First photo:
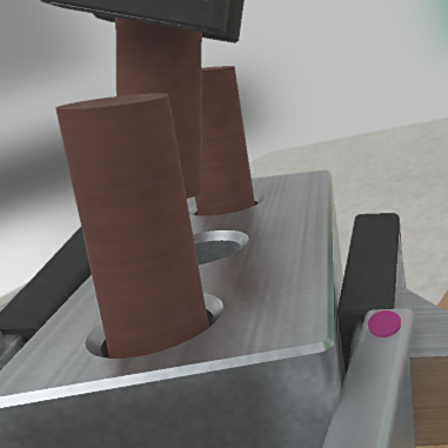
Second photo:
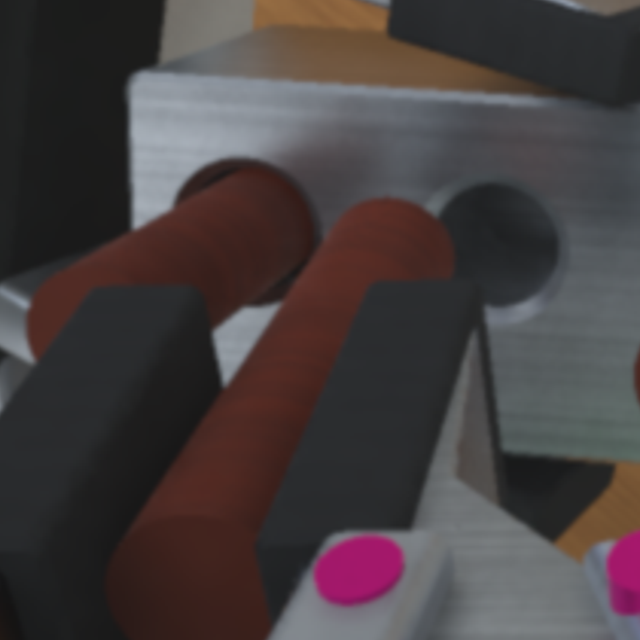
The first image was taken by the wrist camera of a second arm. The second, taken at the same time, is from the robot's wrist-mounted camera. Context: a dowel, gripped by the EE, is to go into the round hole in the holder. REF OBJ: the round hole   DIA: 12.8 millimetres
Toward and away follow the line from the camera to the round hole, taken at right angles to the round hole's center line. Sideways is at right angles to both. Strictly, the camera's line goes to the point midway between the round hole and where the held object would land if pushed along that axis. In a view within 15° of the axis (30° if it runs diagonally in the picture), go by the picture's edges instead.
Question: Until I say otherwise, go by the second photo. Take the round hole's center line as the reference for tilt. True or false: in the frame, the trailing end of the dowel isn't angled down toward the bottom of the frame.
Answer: False
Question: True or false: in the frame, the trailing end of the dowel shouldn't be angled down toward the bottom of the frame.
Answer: True
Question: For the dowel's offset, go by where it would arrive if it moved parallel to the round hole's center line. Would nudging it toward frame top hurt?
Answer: Yes
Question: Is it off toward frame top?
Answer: Yes
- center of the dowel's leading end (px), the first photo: [160, 193]
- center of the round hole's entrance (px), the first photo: [200, 247]
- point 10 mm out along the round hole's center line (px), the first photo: [190, 190]
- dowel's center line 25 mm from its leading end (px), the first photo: [160, 26]
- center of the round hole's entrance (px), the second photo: [491, 250]
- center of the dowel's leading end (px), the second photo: [391, 255]
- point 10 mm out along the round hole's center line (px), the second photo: [461, 283]
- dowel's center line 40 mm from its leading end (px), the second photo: [238, 529]
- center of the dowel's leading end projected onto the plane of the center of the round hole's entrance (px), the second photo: [431, 218]
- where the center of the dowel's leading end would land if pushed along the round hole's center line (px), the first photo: [173, 264]
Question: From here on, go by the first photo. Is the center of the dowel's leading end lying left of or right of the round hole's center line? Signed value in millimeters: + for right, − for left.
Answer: -4.3
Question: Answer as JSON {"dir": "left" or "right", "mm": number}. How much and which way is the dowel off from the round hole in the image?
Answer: {"dir": "left", "mm": 4.3}
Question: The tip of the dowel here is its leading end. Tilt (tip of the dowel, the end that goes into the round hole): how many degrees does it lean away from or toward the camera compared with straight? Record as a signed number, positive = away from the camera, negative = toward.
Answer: -3°
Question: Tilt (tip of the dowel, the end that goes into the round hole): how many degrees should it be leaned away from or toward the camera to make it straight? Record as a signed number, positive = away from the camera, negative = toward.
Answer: 3°
